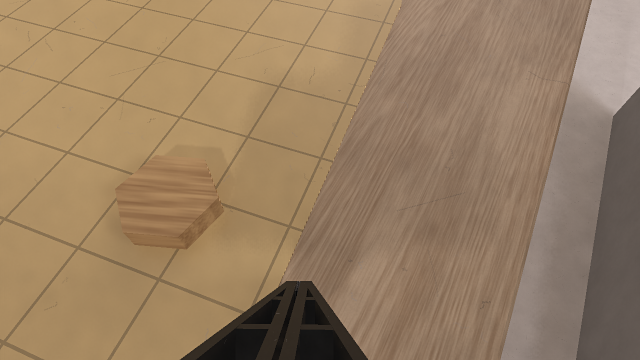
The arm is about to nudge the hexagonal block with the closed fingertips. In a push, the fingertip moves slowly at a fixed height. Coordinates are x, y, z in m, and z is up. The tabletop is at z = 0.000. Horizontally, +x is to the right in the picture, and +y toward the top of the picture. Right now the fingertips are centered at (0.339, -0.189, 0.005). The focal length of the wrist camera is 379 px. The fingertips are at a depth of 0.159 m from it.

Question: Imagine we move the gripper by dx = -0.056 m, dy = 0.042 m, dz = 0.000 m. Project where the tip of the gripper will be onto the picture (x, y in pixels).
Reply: (185, 213)

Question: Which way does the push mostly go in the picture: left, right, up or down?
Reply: left

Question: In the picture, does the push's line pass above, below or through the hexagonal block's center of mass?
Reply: Through it

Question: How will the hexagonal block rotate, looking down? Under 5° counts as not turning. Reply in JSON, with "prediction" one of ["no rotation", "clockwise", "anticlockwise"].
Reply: {"prediction": "no rotation"}
